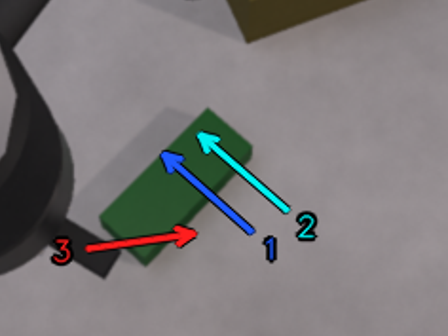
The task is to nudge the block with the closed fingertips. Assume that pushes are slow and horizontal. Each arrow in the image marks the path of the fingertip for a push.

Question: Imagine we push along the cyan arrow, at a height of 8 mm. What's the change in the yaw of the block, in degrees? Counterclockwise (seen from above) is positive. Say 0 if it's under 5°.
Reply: 35
